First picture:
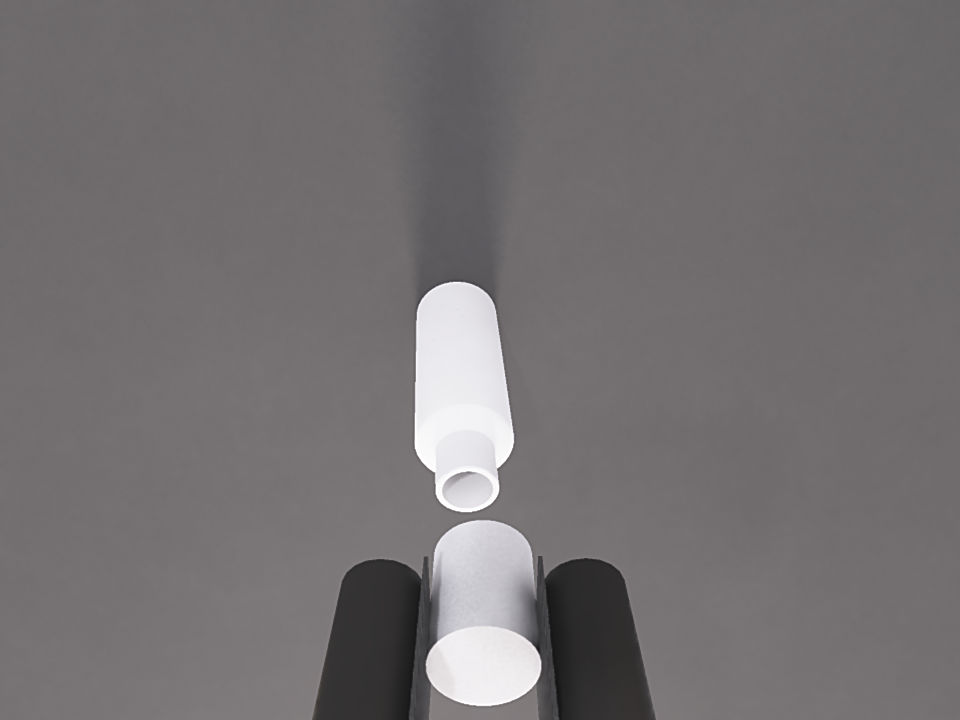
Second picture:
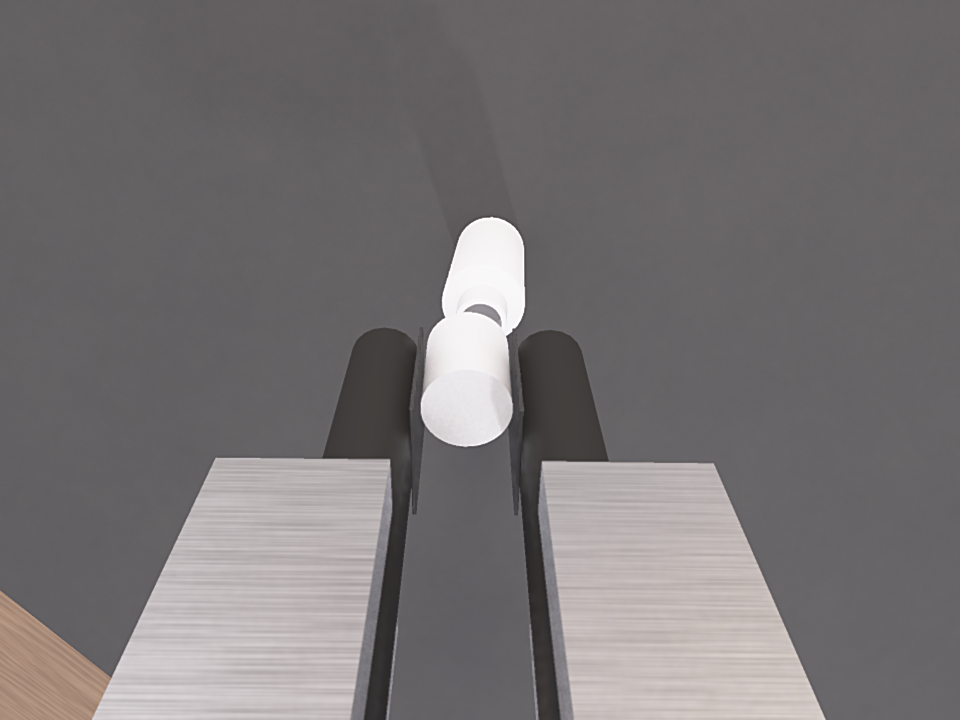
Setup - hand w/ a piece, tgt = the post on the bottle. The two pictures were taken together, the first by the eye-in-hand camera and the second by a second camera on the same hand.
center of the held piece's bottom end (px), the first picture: (483, 557)
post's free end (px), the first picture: (467, 490)
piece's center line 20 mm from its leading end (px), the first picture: (483, 647)
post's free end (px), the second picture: (480, 323)
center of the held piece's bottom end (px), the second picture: (467, 347)
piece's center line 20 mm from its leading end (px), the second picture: (466, 398)
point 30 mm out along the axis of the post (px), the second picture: (473, 376)
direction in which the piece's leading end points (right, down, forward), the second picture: [-0.01, -0.50, 0.87]
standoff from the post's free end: 16 mm
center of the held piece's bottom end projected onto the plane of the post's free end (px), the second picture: (471, 321)
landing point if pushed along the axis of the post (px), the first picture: (477, 491)
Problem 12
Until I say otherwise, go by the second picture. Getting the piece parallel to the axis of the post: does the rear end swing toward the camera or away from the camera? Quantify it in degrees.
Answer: toward, 6.1°
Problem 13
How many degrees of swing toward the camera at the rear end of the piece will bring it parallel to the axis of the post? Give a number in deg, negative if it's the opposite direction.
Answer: 6.1
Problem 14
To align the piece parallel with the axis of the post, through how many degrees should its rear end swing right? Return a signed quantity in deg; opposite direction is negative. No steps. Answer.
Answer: -4.1
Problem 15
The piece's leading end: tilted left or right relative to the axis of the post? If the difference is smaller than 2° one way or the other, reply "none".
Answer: left
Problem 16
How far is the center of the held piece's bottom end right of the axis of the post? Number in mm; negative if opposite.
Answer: -2
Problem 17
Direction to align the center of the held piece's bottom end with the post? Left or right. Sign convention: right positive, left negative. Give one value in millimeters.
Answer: 2
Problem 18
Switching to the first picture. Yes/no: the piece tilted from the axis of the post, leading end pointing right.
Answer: yes
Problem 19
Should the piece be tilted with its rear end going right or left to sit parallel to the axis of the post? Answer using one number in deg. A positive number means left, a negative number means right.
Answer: -3.0
